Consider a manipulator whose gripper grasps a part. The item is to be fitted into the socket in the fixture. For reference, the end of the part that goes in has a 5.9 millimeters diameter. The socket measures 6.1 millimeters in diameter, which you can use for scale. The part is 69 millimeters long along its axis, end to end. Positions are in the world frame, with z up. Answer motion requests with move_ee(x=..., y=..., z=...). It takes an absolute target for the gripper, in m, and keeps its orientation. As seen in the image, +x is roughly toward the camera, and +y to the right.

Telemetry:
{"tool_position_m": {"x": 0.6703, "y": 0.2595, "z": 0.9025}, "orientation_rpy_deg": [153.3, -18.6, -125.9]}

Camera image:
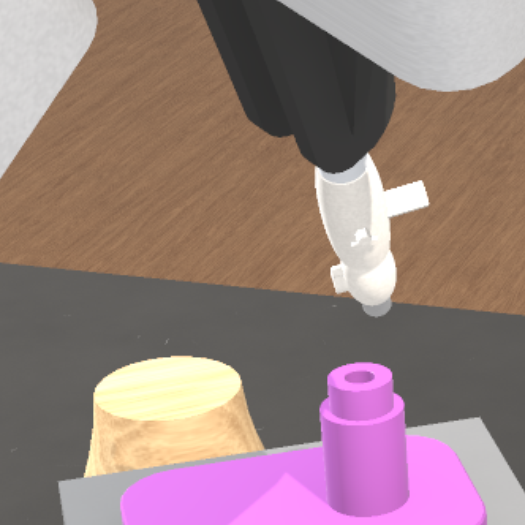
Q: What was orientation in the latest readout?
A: [153.3, -18.6, -125.9]
